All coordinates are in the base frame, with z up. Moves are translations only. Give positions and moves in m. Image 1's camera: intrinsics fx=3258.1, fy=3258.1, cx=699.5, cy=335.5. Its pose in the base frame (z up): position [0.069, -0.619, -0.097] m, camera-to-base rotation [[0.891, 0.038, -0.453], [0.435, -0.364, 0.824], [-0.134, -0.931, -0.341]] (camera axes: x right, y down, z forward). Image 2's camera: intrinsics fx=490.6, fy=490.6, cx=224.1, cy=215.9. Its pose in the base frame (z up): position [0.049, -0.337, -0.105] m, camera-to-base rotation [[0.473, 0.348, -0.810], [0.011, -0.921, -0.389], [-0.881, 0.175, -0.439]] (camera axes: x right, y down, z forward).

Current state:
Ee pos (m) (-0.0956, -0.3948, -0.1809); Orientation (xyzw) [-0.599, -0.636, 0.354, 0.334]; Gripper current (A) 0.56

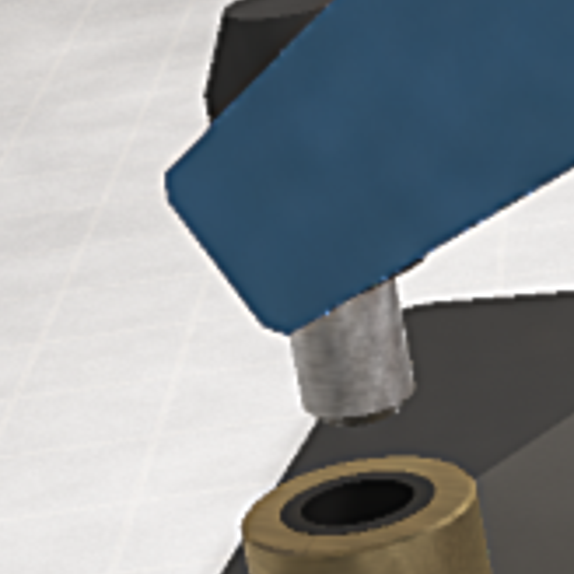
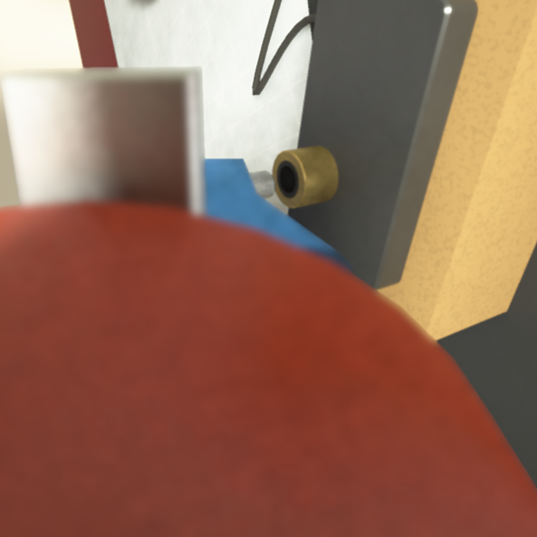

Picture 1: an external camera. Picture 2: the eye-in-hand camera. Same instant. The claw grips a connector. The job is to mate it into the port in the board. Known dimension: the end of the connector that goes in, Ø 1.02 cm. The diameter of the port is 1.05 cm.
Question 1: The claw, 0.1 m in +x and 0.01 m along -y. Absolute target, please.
(0.0044, -0.4048, -0.1809)
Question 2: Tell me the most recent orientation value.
[-0.599, -0.636, 0.354, 0.334]
